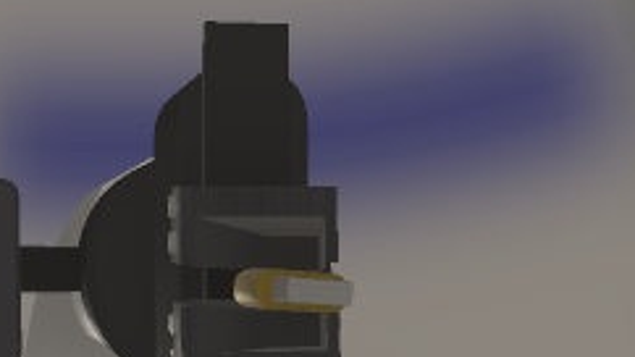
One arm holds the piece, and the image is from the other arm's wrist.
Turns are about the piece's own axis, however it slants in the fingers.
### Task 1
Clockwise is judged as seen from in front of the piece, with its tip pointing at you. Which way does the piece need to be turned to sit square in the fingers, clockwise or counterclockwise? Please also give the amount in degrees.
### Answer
4.8° counterclockwise
